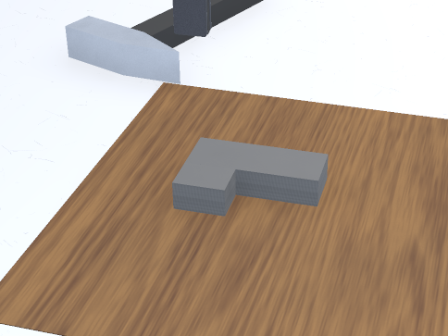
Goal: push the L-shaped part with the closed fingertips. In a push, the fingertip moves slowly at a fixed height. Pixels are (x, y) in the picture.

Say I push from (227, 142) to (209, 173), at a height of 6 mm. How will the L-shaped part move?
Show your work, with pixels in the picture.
In the picture, it goes mostly down.
The center of mass is at (245, 174).
The push's line passes left of the center of mass.
Pushing down, left of the center of mass, turns it counterclockwise.
Answer: It slides, and turns counterclockwise by about 30° (seen from above).
